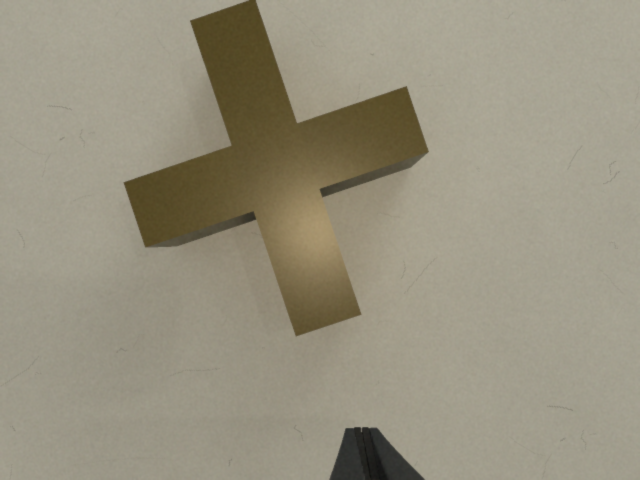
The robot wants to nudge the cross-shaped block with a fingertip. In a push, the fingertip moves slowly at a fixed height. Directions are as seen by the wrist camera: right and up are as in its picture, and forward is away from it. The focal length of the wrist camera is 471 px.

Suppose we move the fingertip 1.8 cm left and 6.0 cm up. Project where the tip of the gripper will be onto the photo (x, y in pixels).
(302, 239)

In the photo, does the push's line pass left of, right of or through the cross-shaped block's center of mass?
Through it

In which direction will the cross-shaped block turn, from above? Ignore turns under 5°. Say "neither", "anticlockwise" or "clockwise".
neither
